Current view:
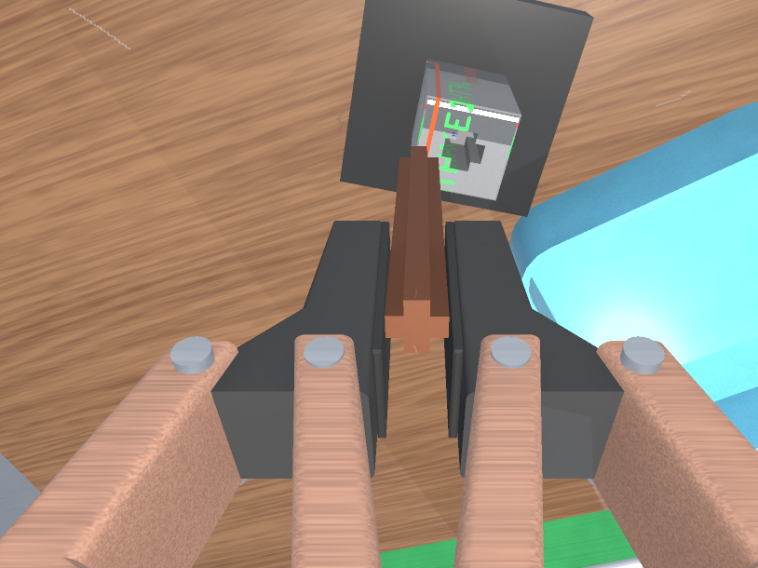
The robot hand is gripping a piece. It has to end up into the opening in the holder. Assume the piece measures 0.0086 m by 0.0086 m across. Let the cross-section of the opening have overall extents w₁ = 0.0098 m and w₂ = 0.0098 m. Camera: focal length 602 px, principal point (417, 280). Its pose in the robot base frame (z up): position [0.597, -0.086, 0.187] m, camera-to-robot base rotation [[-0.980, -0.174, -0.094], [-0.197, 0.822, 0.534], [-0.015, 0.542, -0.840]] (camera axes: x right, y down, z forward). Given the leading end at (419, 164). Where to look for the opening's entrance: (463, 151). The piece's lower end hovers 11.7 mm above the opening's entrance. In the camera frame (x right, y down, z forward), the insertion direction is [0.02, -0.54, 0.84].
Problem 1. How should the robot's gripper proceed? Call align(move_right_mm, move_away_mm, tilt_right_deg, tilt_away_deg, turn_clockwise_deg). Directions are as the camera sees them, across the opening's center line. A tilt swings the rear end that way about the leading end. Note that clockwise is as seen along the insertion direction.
align(10.5, 1.9, -1, 2, 11)
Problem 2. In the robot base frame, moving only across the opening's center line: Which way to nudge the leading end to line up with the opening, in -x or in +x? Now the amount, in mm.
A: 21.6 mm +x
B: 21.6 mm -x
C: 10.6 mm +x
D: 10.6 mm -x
D
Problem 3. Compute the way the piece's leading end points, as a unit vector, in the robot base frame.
[0.00, 0.04, -1.00]
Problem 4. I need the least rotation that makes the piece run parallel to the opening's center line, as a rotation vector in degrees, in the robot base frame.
[-2, 0, 0]
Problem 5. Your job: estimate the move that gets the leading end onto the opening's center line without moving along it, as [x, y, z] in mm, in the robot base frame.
[-10.6, -1.0, 0.0]
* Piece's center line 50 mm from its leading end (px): (417, 276)
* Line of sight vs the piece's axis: 20°
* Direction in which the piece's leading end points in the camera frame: [0.01, -0.51, 0.86]
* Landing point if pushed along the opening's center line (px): (419, 146)
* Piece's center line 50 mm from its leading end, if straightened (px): (415, 286)
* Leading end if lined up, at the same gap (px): (465, 169)
